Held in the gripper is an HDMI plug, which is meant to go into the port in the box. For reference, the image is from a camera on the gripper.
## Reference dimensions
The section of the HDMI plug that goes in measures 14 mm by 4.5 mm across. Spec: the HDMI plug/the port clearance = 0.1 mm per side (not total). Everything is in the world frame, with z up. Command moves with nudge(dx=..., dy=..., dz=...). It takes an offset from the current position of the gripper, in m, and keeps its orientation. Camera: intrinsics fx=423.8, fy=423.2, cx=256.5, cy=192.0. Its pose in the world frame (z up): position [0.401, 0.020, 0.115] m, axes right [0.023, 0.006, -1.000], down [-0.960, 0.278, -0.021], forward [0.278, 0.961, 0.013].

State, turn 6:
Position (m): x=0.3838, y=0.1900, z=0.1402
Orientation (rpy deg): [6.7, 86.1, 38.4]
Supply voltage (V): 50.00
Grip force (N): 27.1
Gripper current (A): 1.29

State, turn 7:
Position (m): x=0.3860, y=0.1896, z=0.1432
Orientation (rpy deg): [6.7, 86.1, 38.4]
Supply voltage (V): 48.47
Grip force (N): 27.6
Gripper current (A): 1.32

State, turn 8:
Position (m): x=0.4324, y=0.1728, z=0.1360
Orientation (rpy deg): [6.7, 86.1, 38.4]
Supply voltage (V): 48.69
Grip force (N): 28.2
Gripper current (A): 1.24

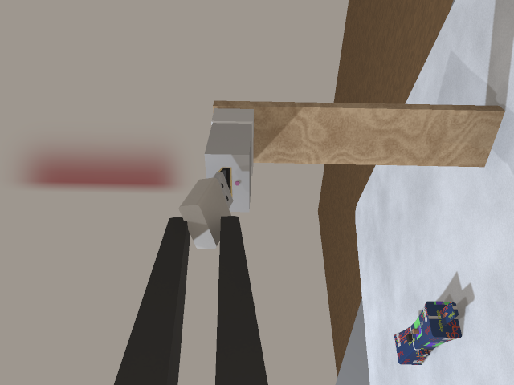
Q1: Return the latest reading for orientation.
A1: [6.7, 86.1, 38.4]

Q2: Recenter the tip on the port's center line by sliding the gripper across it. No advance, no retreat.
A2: nudge(dx=-0.0007, dy=0.0009, dz=-0.0003)
